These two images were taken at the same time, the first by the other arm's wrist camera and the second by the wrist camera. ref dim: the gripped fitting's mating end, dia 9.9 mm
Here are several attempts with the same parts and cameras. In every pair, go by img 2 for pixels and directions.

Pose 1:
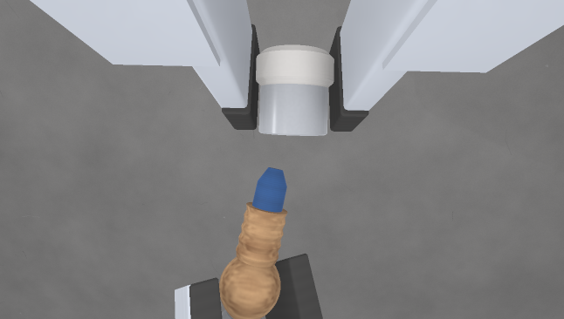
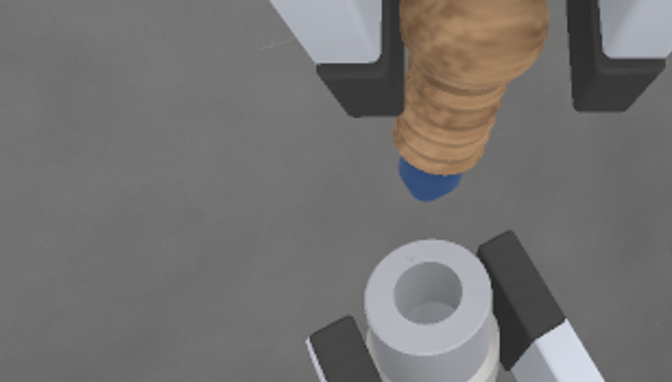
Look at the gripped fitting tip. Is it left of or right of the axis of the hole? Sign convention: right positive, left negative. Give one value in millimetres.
1.0
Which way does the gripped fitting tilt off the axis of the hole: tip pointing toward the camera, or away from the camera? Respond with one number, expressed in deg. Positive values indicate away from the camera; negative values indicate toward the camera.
3
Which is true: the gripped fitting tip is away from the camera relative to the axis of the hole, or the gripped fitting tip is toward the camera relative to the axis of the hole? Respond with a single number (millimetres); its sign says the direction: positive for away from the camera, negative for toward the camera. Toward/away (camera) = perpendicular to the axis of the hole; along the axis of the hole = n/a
10.7
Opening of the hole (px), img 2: (428, 292)

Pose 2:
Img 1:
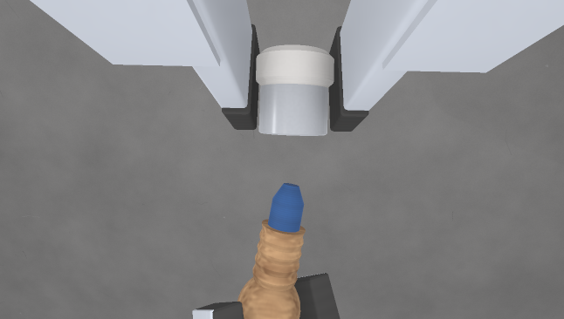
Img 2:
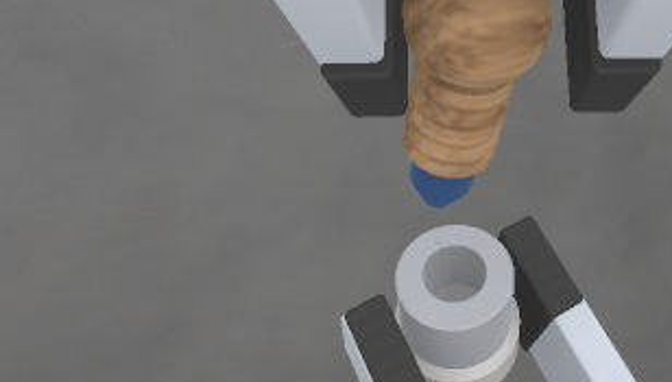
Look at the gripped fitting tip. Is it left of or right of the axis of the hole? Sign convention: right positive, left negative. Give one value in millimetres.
-2.0
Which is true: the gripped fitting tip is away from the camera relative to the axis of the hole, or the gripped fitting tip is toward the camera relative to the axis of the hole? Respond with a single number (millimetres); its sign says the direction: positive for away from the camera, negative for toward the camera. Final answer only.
3.9
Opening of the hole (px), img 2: (454, 272)

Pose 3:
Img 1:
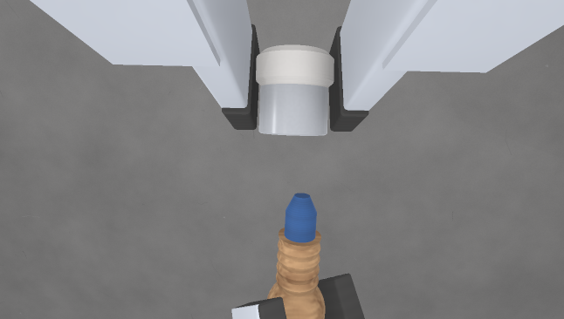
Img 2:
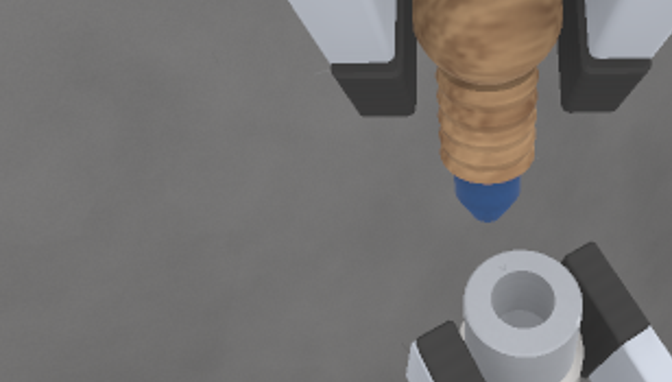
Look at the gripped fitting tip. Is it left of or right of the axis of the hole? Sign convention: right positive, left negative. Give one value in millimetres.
-6.2
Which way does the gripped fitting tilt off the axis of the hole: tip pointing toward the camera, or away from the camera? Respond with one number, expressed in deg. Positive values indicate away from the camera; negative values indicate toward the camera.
-3
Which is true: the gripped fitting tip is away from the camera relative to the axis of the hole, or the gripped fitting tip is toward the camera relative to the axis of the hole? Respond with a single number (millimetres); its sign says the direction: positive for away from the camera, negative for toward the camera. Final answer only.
2.6
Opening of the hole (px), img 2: (523, 298)

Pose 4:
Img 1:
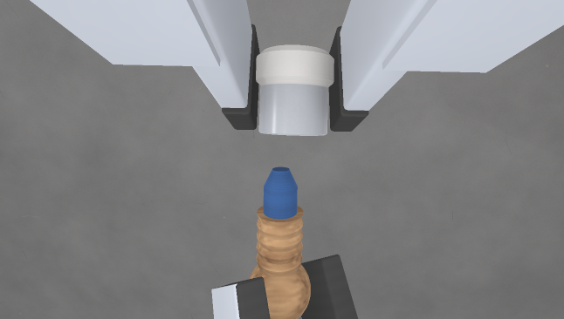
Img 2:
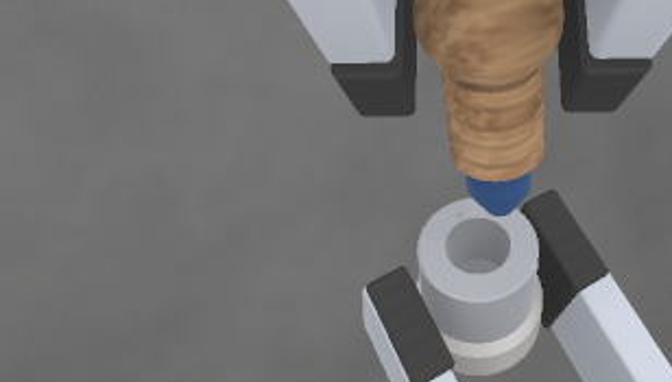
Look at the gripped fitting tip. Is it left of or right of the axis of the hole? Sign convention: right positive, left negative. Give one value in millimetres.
3.5
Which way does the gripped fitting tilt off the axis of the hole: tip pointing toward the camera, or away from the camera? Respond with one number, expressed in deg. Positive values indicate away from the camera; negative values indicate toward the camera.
-3
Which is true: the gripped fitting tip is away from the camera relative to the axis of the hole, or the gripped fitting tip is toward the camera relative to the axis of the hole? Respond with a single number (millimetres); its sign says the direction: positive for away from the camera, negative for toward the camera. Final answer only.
0.5
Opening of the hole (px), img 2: (478, 245)

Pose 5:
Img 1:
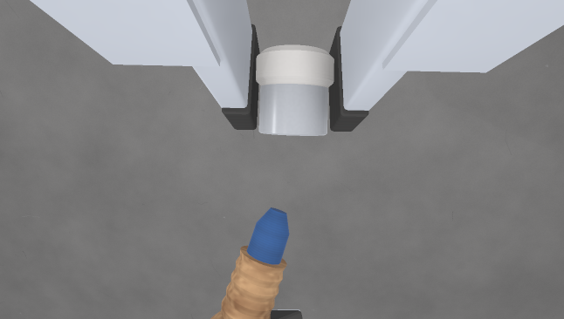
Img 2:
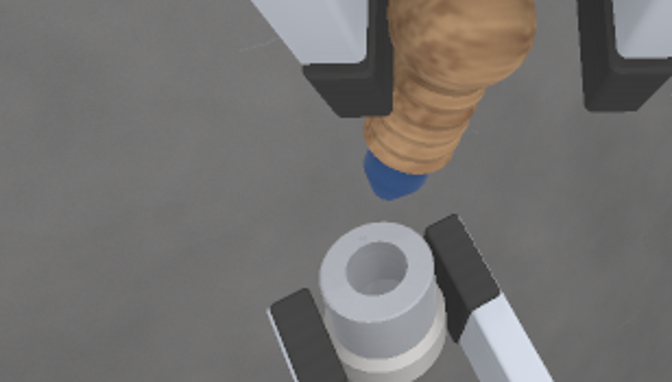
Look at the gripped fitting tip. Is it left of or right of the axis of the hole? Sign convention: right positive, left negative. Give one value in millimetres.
3.8
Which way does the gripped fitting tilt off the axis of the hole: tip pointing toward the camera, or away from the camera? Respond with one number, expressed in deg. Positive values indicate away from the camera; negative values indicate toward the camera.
6
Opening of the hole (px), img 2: (376, 267)

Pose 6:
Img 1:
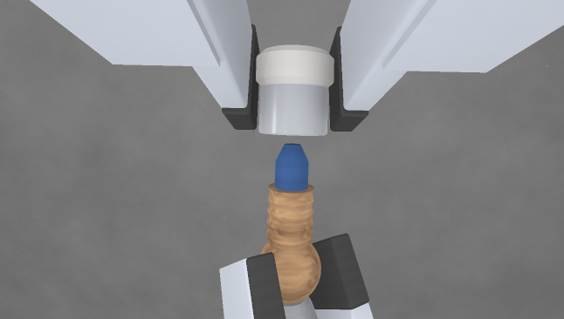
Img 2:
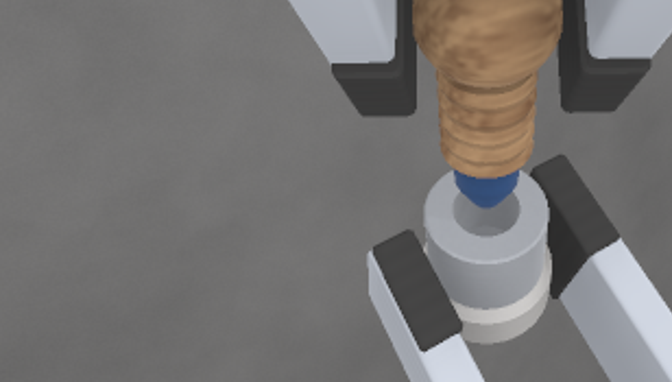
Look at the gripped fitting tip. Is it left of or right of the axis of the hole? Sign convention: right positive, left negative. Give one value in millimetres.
0.0
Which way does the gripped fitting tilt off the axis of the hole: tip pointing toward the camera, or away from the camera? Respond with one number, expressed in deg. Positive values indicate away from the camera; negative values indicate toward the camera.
0
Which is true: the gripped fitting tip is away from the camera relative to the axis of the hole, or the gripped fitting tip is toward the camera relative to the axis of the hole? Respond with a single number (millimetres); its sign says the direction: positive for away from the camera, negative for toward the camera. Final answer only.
0.0
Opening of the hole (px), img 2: (486, 208)
